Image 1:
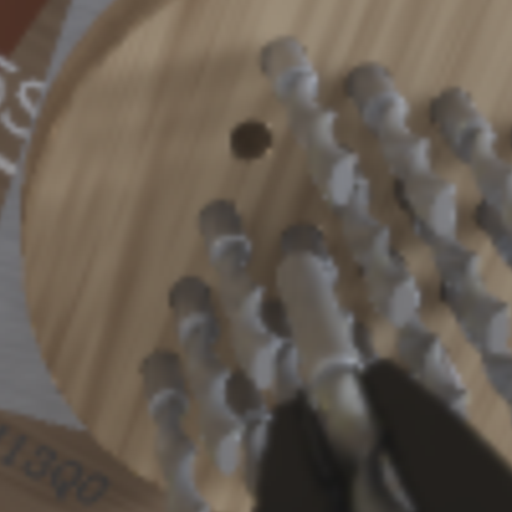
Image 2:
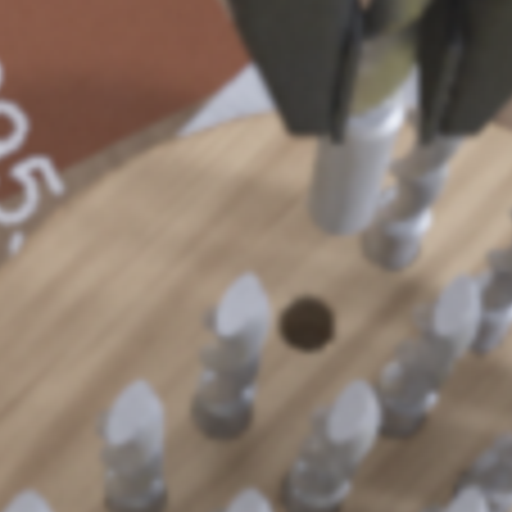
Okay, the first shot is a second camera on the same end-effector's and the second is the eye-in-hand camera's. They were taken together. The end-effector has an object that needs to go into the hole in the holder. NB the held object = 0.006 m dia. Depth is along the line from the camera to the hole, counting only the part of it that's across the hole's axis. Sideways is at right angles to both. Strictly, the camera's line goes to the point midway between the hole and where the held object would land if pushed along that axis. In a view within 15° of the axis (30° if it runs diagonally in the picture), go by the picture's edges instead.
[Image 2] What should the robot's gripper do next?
It's lined up and straight, so slide it straight in.
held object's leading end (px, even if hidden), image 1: (299, 272)
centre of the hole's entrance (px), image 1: (250, 141)
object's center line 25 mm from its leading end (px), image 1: (332, 369)
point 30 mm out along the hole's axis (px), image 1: (281, 224)
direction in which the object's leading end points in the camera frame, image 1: [-0.02, -0.43, 0.90]
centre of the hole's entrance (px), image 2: (307, 324)
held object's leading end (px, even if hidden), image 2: (340, 205)
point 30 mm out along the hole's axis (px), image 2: (328, 250)
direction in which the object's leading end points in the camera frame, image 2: [0.01, 0.22, 0.98]
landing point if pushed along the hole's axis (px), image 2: (306, 324)
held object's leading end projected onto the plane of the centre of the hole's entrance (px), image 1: (250, 141)
